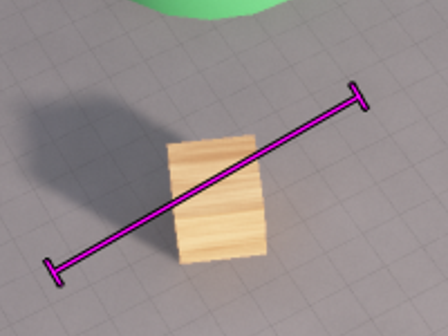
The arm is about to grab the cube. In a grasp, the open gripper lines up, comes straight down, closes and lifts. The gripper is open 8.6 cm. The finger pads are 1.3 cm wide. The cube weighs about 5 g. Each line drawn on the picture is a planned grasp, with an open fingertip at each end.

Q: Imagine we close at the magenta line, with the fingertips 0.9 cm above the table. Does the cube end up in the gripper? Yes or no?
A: Yes
